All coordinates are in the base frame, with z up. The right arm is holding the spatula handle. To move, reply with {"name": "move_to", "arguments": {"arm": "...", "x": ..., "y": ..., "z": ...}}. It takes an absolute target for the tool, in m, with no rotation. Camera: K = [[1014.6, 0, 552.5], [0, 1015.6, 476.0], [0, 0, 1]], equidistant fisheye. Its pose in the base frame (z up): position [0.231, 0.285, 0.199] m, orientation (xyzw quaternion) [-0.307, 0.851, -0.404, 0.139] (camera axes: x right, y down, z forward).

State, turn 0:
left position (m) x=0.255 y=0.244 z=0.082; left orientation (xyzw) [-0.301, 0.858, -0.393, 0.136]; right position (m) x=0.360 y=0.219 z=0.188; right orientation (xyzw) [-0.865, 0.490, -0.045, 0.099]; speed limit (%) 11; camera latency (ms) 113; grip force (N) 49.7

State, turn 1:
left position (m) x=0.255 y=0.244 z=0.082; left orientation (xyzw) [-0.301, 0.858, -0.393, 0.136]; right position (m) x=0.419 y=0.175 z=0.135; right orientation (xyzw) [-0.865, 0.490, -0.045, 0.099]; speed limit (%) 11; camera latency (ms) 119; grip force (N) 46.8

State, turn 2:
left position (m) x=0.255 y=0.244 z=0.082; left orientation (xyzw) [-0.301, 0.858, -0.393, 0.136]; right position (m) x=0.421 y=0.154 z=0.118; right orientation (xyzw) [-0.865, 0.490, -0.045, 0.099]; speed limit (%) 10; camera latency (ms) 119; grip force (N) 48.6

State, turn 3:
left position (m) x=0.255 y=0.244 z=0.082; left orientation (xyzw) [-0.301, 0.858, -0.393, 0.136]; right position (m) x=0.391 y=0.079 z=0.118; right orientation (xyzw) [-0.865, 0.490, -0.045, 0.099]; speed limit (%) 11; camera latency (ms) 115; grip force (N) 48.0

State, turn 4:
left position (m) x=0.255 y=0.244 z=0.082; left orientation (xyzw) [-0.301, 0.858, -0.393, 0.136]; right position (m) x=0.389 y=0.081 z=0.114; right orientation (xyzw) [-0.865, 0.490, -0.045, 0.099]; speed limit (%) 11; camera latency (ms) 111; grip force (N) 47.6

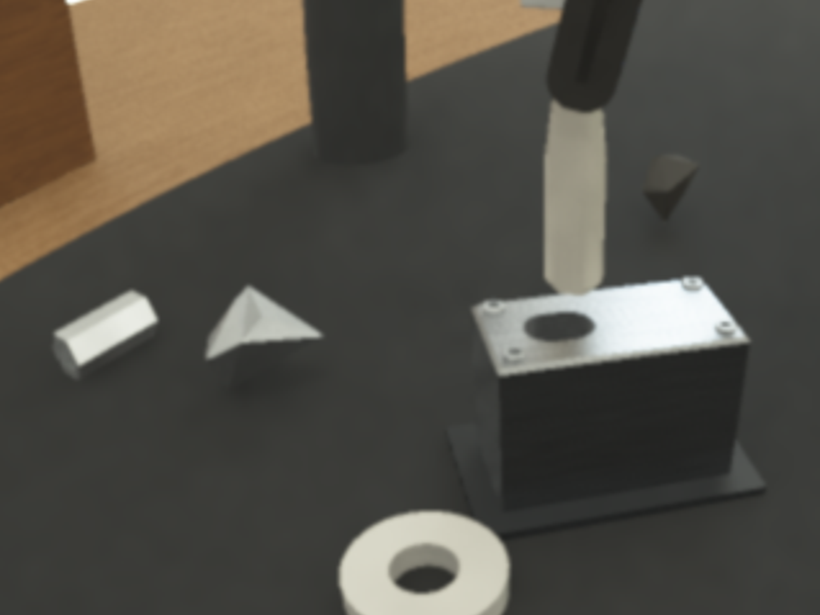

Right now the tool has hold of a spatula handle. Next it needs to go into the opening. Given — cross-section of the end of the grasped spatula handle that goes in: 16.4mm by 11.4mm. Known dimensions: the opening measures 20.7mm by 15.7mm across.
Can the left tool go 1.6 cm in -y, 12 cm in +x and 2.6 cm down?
{"name": "move_to", "arguments": {"arm": "left", "x": 0.375, "y": 0.228, "z": 0.056}}
